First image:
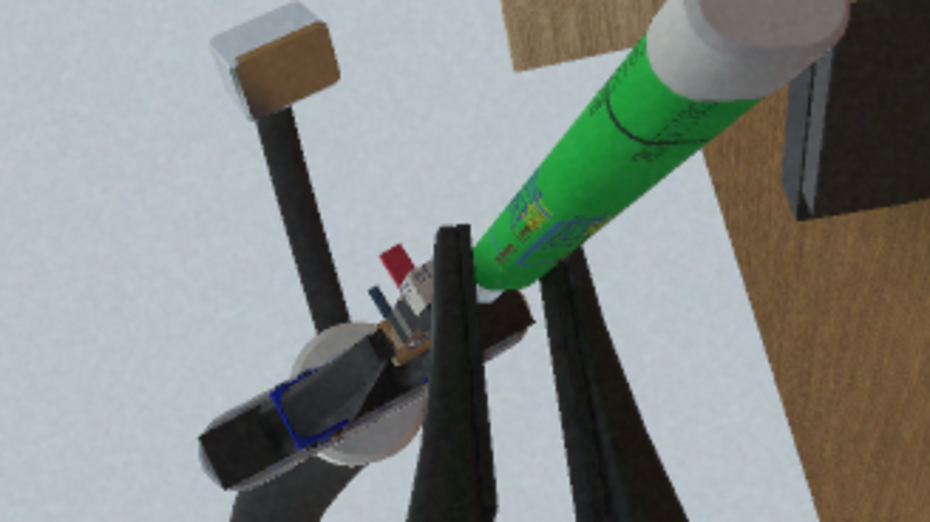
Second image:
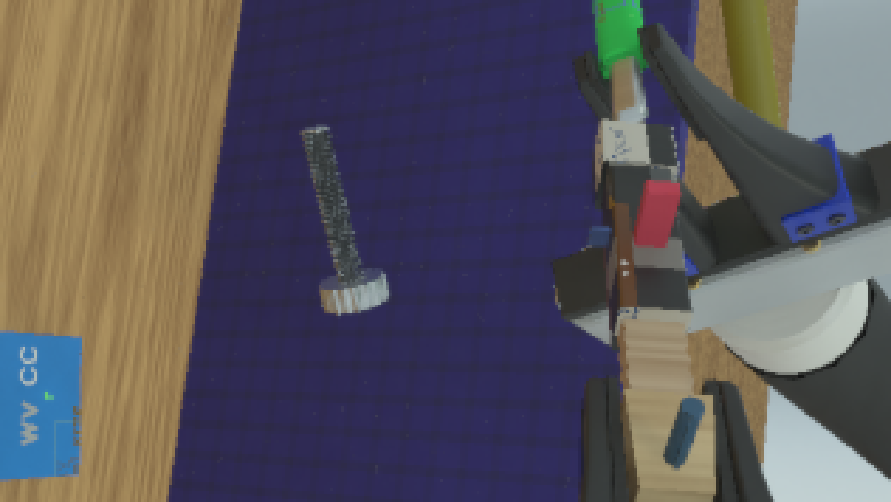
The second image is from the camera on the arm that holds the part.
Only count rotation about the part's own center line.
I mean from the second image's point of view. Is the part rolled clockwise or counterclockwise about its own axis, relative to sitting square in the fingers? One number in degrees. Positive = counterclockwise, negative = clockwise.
-3
